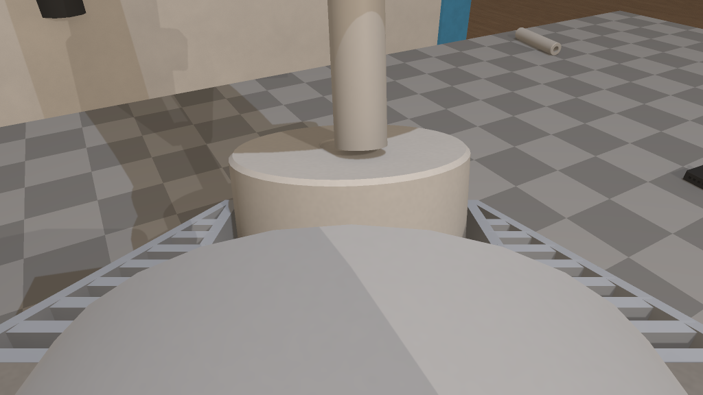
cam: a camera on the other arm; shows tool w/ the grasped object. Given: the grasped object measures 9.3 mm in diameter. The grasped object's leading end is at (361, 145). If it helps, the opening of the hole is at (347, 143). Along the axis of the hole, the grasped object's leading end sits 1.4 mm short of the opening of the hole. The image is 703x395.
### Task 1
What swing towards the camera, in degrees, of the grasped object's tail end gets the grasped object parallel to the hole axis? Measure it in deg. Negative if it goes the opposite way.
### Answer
+3
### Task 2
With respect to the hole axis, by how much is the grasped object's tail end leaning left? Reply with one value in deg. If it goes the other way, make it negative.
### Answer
+1
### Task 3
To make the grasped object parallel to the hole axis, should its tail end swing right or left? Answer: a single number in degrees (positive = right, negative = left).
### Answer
+1
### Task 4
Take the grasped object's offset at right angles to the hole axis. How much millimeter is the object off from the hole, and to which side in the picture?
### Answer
2.4 mm to the right
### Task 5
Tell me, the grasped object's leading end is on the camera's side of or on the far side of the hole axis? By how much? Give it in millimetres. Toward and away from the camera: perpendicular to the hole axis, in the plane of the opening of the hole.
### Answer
7.8 mm to the camera's side
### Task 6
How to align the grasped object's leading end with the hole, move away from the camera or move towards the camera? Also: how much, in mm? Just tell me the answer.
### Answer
7.8 mm away
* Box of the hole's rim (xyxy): [319, 137, 375, 150]
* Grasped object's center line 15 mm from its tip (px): (358, 56)
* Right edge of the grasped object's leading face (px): (387, 144)
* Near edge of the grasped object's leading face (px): (361, 150)
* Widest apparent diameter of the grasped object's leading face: 53 px
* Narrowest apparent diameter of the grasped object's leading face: 10 px
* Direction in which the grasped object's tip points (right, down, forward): [0.04, 0.96, 0.29]
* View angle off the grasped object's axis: 80°
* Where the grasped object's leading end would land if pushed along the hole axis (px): (361, 153)
